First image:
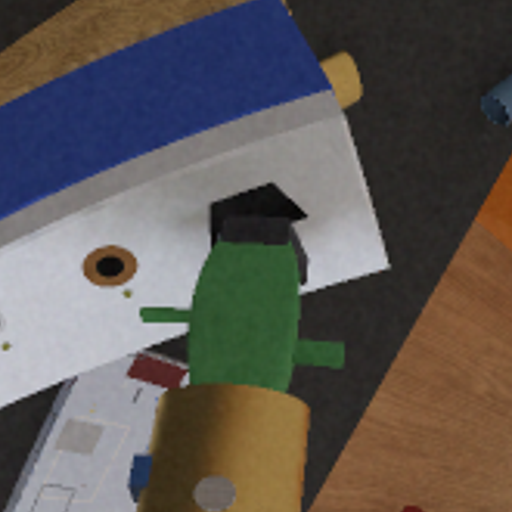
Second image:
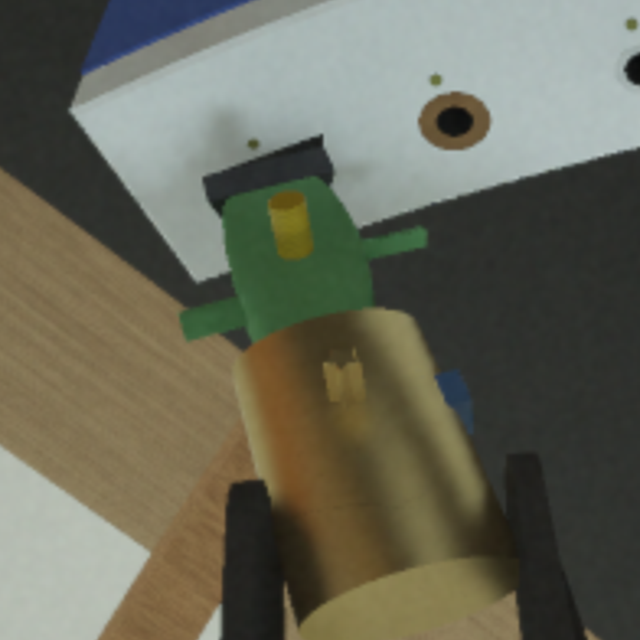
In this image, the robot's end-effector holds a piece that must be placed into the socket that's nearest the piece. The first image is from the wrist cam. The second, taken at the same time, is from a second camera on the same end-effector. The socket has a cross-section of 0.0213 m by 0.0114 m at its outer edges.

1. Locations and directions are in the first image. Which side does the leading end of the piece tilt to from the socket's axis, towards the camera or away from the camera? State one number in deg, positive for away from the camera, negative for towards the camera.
-1
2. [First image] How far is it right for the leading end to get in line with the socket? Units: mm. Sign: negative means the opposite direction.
-0.5
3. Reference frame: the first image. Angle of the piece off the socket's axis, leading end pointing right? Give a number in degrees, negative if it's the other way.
15
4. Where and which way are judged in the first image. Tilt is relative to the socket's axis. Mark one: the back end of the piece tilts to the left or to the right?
left
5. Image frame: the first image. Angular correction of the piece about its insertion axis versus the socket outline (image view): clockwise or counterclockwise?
counterclockwise
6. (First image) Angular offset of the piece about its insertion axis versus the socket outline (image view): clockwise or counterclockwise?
clockwise
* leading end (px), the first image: (258, 234)
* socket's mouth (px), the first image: (250, 213)
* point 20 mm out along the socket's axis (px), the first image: (267, 274)
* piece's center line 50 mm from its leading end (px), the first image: (228, 437)
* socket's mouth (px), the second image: (277, 181)
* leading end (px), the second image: (267, 186)
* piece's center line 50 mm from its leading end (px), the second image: (337, 382)
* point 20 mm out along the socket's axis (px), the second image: (269, 258)
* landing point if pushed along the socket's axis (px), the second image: (269, 170)
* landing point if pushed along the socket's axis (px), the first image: (255, 221)
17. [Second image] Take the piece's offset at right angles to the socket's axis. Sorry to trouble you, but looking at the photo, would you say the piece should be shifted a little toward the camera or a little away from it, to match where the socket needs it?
away
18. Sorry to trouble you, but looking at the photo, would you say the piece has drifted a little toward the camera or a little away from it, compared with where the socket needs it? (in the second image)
toward
